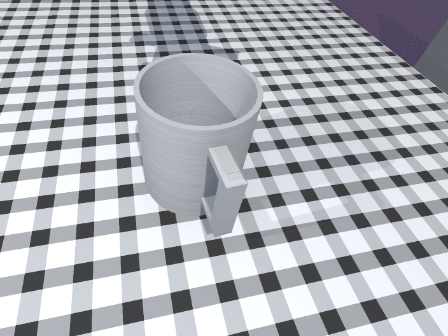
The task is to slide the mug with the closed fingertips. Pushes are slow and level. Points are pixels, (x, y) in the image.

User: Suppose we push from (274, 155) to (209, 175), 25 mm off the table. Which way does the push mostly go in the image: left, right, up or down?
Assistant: left

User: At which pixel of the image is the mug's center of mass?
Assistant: (196, 149)

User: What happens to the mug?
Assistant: It slides, and turns clockwise by about 30° (seen from above).
